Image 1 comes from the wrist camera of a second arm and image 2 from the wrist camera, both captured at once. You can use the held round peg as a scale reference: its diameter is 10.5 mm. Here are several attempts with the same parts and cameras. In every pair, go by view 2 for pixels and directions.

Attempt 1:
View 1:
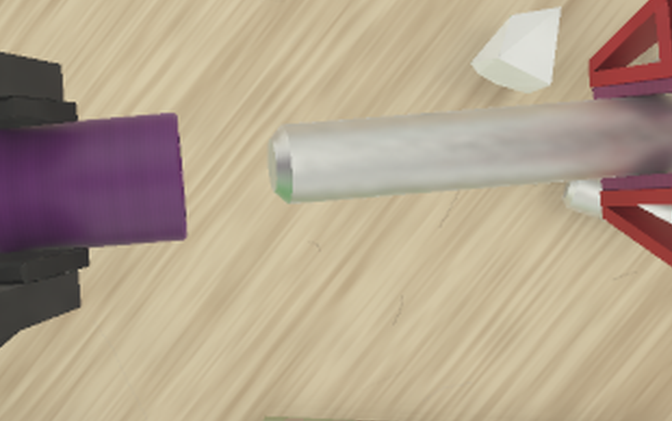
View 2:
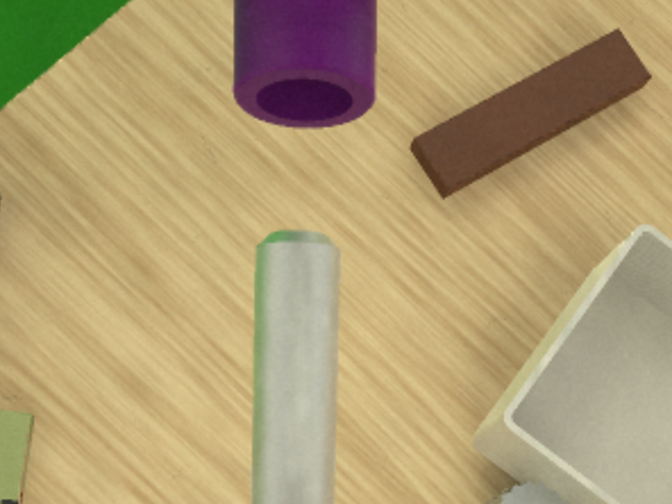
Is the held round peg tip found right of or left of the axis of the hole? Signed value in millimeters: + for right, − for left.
-0.6

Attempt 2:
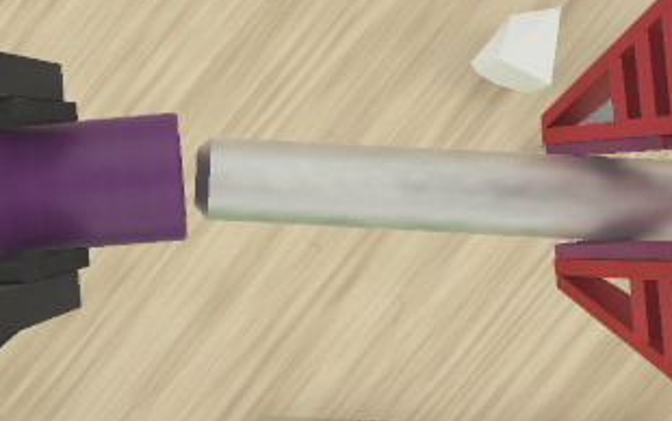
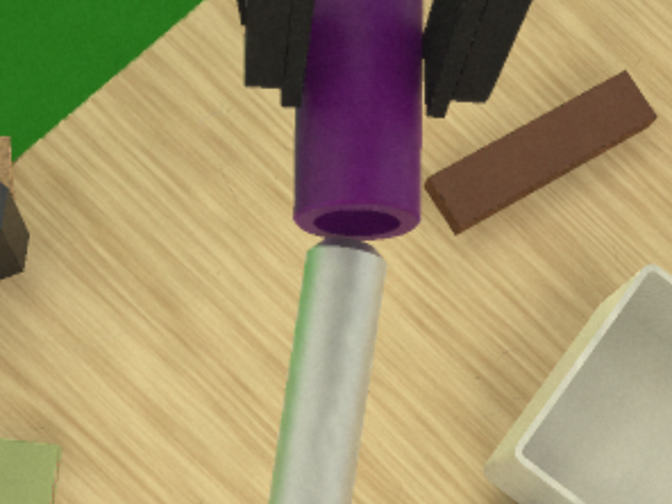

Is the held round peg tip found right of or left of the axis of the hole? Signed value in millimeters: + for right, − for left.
-1.0

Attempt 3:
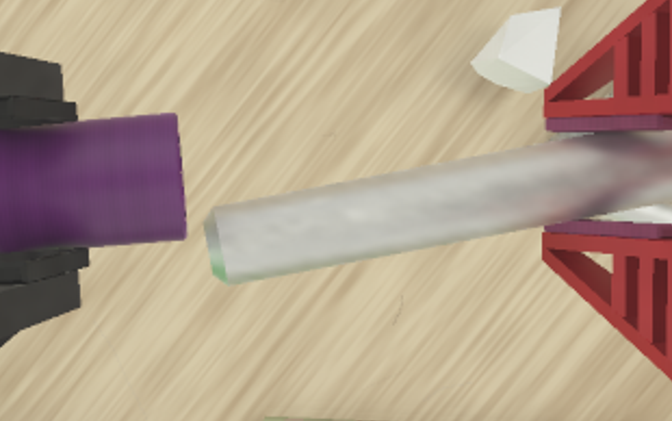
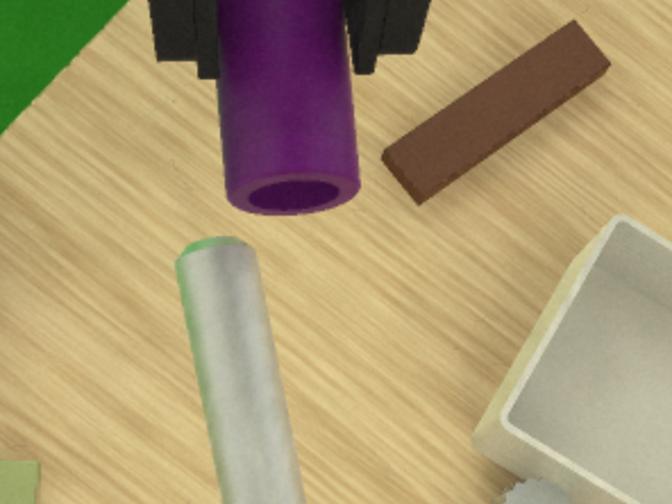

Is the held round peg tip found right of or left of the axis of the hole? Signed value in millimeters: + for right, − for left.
-10.4

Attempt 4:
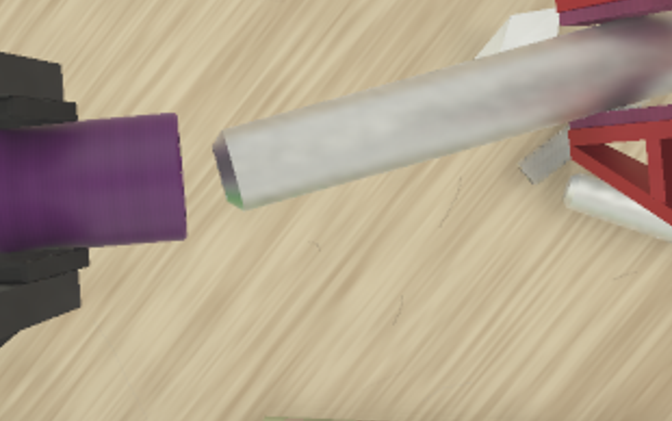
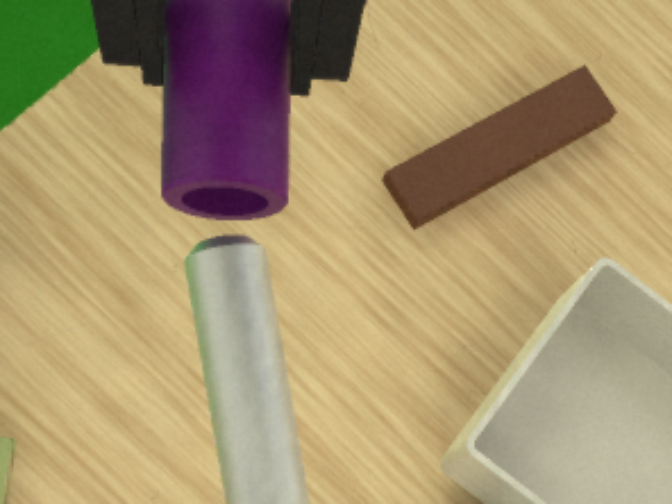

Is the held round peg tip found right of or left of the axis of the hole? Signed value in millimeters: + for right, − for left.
-0.2
